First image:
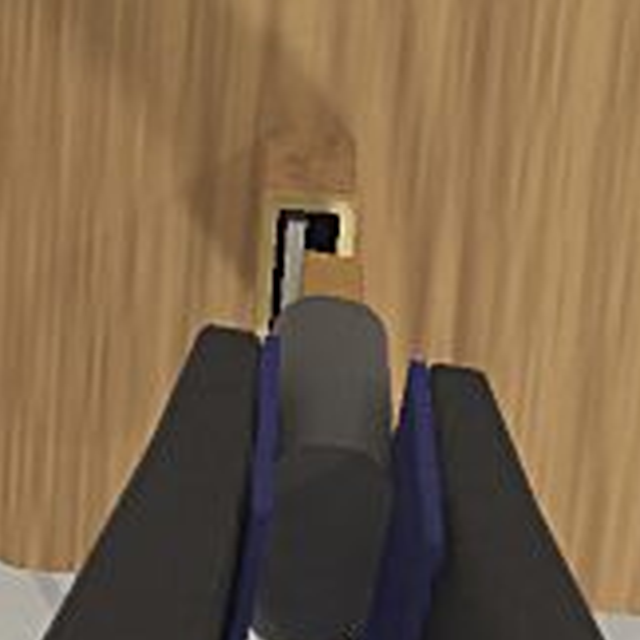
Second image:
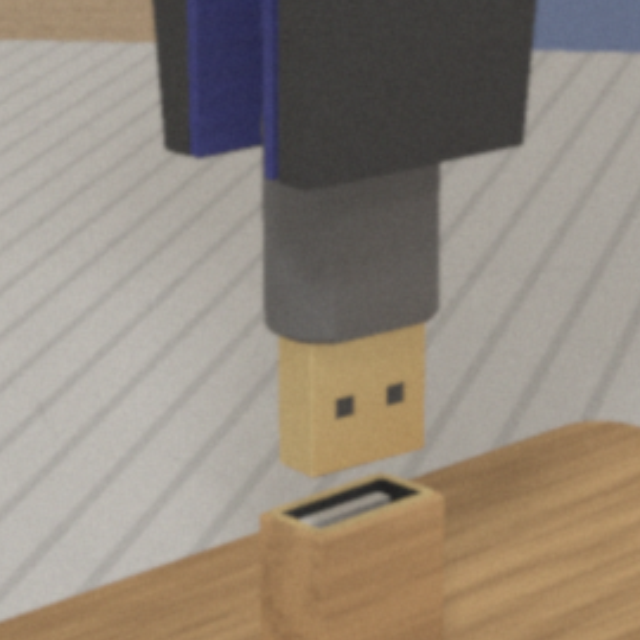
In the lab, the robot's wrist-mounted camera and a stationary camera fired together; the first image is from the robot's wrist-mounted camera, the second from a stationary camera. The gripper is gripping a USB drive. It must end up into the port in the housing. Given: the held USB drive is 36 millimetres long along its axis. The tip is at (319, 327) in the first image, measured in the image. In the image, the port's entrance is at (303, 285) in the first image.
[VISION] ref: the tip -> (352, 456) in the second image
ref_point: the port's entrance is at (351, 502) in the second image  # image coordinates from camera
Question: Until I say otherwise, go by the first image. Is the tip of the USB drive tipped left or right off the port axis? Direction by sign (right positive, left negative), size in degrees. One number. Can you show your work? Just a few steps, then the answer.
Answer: Tip at (319, 327)
30 mm back along its center line: (317, 506)
If it were straight, that would be at (317, 506)
The difference has a component of 0.0 px right
At about 15.78 px/mm, that's 0.0 / 15.78 = 0.0 mm
Its tail end leans asin(0.0 / 30) = 0° that way
Answer: 0
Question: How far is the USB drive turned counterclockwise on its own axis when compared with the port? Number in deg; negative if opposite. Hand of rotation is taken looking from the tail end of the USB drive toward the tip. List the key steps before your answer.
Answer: Across its tip, its midline runs from (289, 322) to (348, 332)
Matched to the port, that would run from (289, 325) to (349, 329)
So it's rolled about 6° clockwise
Answer: -6
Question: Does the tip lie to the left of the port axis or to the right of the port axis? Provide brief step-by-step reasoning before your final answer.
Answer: Tip at (319, 327), port at (303, 285)
Gap along the axis ≈ 5.0 mm
Pushed straight in, it lands at (319, 303)
Its miss has a component of 16.4 px right
Scale that way ≈ 12.97 px/mm
Offset = 16.4 / 12.97 = 1.3 mm
Answer: right
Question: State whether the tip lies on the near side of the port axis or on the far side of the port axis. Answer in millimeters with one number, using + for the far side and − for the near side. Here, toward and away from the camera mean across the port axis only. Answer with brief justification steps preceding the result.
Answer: The first image: tip at (319, 327), port at (303, 285)
The second image: tip at (352, 456), port at (351, 502)
Let g be the gap along the axis, d the offset away from the first image's camera, and s the offset to the right in the first image
s ≈ 1.3 mm
In the first image it looks 3.1 mm out along the axis: 0.36 g + 0.93 d - 0.01 s = 3.1
In the second image it looks 3.9 mm out along the axis: 0.93 g - 0.29 d - 0.25 s = 3.9
Solving: g = 5.0 mm, d = 1.4 mm
Answer: 1.4
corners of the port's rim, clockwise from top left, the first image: (278, 208), (340, 212), (328, 362), (266, 357)
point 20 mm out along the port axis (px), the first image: (300, 390)
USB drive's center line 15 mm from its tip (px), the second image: (351, 287)
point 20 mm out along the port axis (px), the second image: (351, 281)
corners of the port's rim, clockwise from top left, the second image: (278, 513), (381, 477), (424, 492), (319, 529)
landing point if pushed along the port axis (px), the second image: (352, 511)
